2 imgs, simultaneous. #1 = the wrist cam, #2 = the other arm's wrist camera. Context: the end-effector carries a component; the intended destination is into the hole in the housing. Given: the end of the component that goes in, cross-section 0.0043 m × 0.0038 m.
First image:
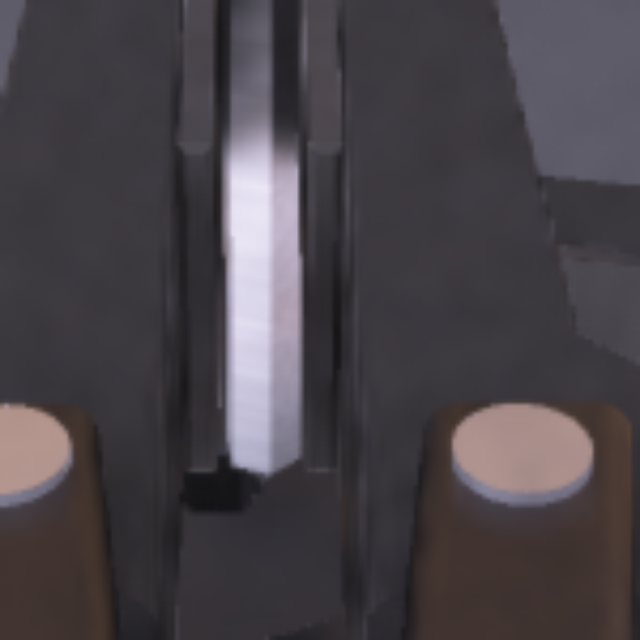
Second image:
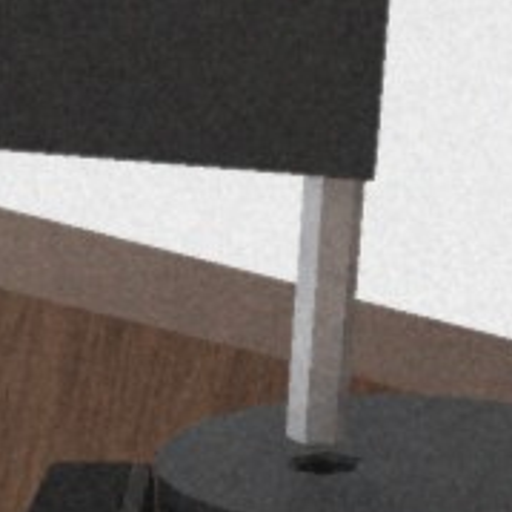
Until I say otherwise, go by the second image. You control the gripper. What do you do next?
Swing the component's tail end 5° to the left, pivoting on its tip. Roll it 20° anticlockwise, as seen from its tail end. Shift the component 0.7 mm to the right and 2.6 mm further from the camera. Then guide it straight in.
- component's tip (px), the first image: (263, 453)
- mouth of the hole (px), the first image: (216, 477)
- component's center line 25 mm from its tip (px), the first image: (262, 66)
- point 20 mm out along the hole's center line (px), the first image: (210, 199)
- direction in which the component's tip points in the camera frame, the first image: [0.00, 0.86, 0.52]
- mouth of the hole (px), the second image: (325, 463)
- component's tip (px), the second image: (315, 440)
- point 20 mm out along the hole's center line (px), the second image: (322, 187)
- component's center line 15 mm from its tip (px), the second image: (330, 231)
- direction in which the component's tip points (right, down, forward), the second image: [-0.08, 0.93, 0.37]
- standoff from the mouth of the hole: 2.5 mm
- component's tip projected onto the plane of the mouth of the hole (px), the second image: (315, 473)
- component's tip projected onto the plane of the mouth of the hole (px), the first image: (263, 485)
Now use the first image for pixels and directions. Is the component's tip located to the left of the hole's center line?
no
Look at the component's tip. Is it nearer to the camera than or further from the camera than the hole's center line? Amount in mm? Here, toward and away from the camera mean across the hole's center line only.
nearer, 0.7 mm
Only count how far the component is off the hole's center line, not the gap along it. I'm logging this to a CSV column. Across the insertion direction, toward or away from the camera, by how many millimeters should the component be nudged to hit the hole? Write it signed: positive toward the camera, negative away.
-0.7
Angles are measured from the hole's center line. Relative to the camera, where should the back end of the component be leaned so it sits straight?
Toward the camera
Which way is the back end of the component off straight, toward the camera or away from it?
Away from the camera, by 5°.
